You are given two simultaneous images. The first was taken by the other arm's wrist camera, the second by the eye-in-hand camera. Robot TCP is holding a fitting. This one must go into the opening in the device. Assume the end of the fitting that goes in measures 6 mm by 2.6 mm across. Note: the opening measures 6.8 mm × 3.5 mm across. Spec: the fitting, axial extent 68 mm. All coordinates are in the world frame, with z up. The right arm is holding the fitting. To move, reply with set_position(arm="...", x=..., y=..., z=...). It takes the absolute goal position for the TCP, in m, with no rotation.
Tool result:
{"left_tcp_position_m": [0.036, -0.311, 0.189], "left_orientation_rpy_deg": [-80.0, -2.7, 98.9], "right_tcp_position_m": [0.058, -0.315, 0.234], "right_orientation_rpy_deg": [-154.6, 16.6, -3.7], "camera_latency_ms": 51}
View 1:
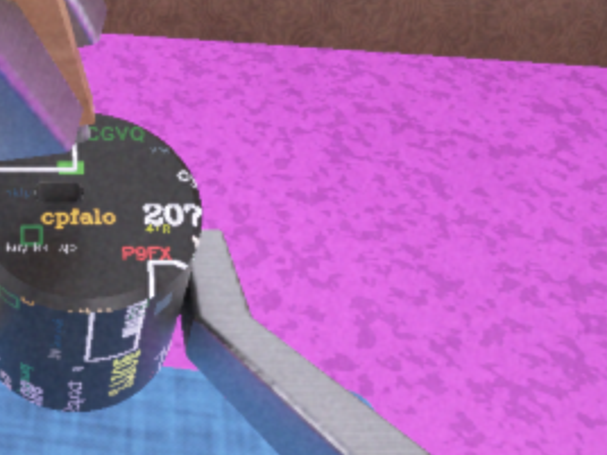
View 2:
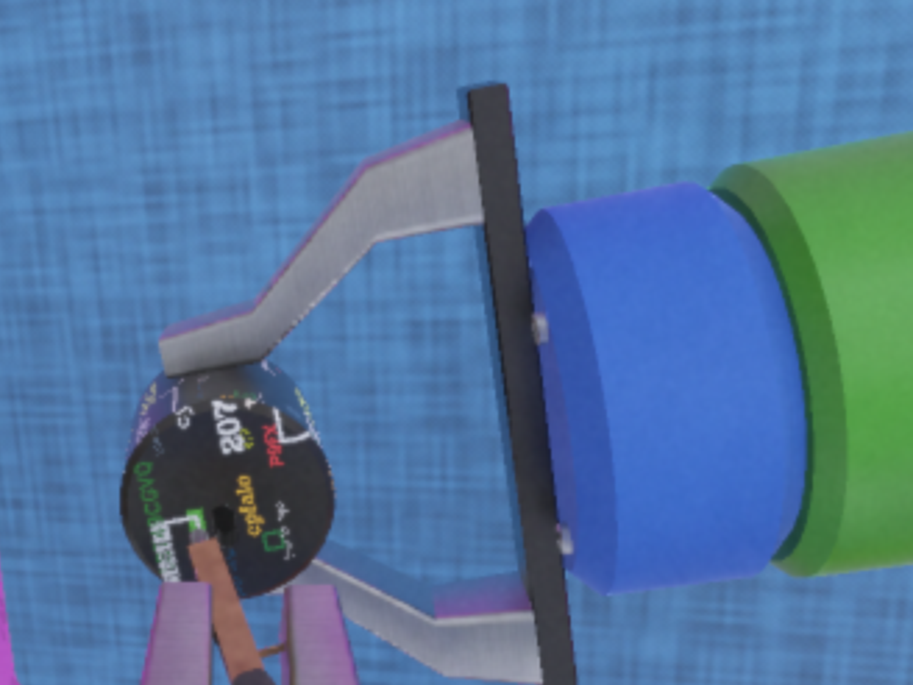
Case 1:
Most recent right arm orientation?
[-154.6, 16.6, -3.7]

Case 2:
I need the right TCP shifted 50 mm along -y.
set_position(arm="right", x=0.058, y=-0.365, z=0.234)
